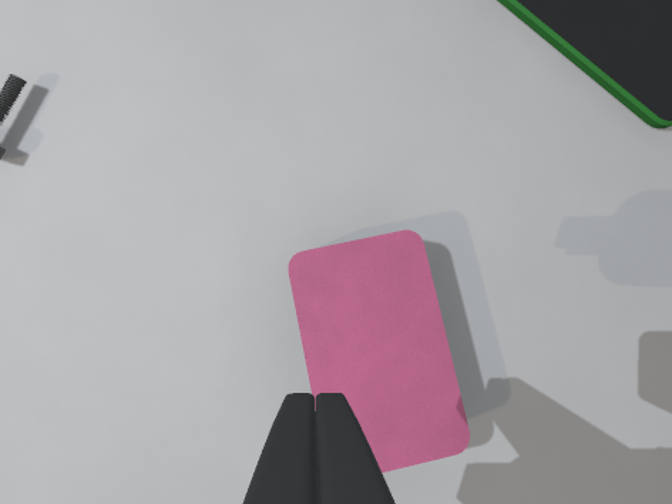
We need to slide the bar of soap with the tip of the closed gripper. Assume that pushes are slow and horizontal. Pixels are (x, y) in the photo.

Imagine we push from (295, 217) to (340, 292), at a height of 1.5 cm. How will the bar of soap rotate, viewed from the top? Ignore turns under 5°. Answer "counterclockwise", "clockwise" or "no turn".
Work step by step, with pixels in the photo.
In the photo, it goes mostly down.
The center of mass is at (372, 344).
The push's line passes through the center of mass.
Pushing down, through the center of mass, slides it with almost no turn.
Answer: no turn
